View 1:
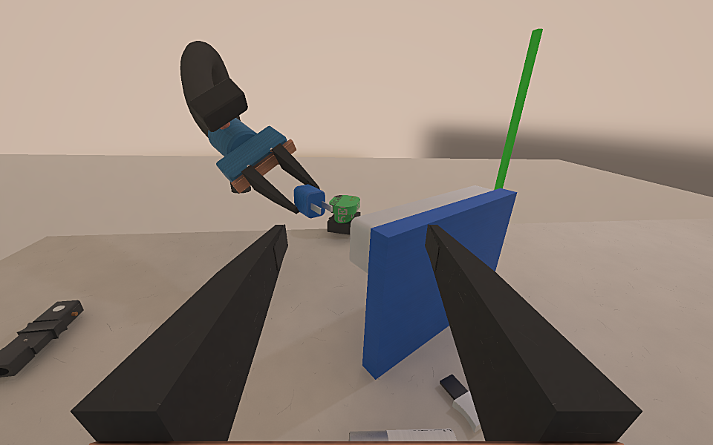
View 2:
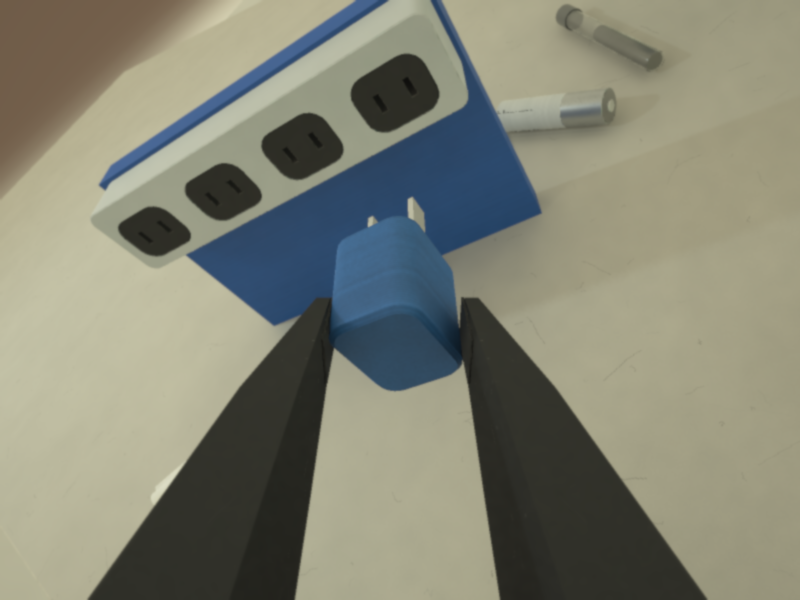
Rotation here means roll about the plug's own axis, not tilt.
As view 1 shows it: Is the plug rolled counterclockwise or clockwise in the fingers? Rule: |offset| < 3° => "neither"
Clockwise
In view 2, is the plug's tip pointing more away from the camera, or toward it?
Away
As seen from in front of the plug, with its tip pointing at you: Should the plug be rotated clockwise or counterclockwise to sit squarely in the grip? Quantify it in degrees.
Counterclockwise, 31°
